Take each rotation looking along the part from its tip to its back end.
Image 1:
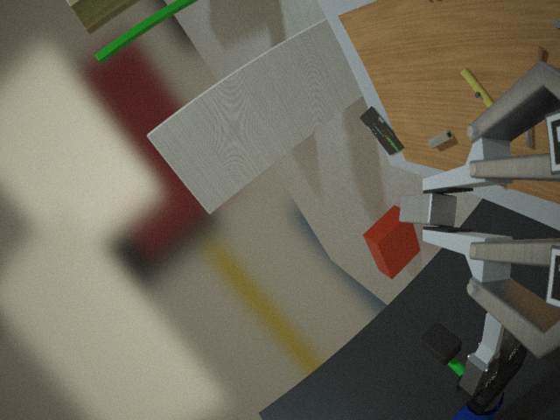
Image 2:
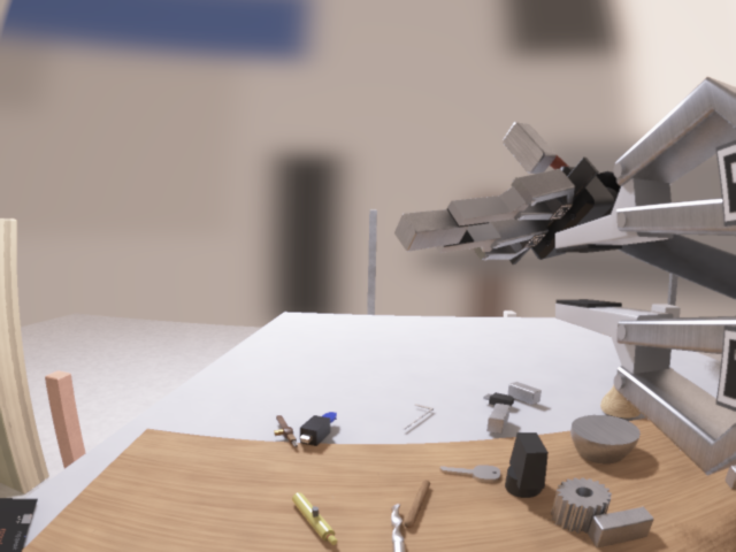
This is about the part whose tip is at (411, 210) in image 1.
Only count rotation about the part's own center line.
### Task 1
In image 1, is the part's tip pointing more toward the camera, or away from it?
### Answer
Away
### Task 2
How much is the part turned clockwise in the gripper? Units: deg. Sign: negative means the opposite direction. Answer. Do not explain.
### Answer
-6
